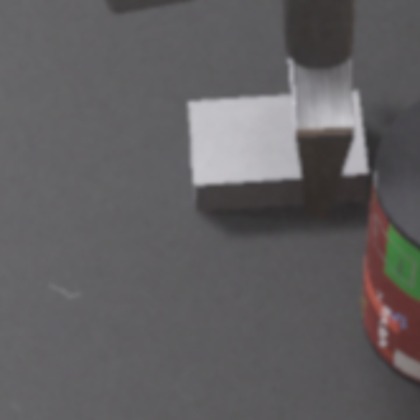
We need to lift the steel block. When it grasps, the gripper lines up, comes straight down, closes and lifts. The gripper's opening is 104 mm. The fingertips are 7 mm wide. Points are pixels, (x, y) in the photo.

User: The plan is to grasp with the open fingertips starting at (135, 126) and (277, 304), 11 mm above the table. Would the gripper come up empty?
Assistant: Yes
